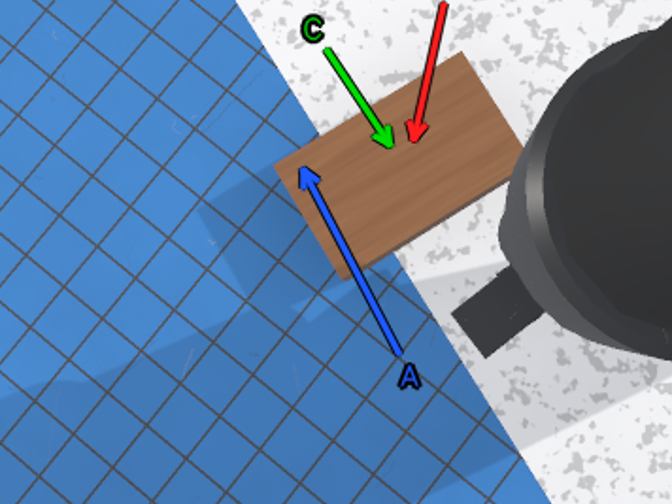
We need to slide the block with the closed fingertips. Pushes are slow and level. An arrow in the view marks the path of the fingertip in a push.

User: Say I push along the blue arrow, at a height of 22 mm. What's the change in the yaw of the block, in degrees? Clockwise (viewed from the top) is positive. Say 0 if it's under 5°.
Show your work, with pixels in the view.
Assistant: The push goes from (398, 353) to (303, 170).
In the view, it goes mostly up.
The center of mass is at (403, 168).
The push's line passes left of the center of mass.
Pushing up, left of the center of mass, turns it clockwise.
Answer: 43
